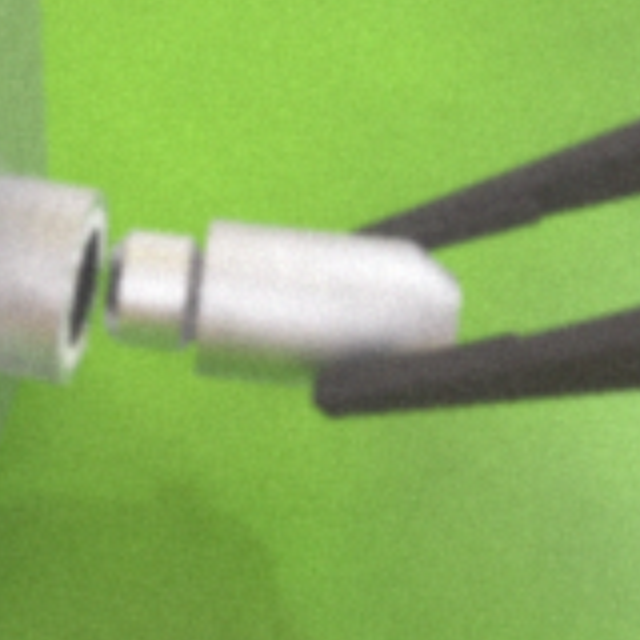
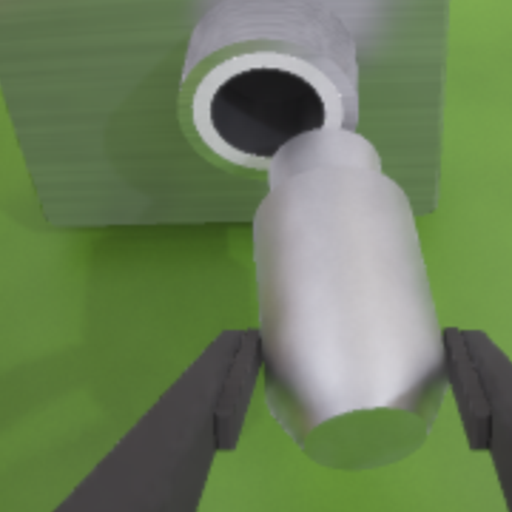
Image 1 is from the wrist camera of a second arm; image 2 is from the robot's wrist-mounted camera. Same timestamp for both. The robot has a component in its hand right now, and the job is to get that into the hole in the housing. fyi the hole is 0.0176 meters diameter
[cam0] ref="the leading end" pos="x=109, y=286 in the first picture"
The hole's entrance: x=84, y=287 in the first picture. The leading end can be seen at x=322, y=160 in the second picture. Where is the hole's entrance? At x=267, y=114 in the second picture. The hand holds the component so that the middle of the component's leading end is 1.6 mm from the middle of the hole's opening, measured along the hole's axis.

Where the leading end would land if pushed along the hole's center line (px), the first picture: x=98, y=283
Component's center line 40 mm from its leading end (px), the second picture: x=355, y=373

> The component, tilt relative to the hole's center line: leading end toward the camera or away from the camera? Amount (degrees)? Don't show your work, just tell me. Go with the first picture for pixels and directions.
Toward, 4 deg

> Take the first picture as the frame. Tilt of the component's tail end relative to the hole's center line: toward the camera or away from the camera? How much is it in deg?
Away, 4 deg
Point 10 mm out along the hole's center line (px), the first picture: x=153, y=301
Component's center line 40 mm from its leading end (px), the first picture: x=380, y=318

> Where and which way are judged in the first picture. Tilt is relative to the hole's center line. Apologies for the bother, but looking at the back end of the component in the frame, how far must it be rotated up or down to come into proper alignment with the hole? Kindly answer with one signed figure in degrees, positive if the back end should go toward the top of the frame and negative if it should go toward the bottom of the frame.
-4°

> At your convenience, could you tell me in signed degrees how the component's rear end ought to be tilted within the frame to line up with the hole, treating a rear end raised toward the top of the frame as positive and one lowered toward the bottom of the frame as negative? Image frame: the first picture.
-4°
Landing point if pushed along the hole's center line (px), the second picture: x=322, y=153
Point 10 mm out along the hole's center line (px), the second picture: x=264, y=158
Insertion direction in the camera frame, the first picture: [-0.97, -0.18, 0.15]

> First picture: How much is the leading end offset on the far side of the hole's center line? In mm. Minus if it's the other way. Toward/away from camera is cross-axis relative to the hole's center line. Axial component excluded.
11.5

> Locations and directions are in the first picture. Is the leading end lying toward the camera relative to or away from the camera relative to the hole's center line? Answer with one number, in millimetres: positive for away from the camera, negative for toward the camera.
11.5

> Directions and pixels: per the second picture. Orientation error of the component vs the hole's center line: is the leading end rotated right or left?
Left

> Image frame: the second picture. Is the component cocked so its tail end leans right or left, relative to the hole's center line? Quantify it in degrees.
Right, 6 deg
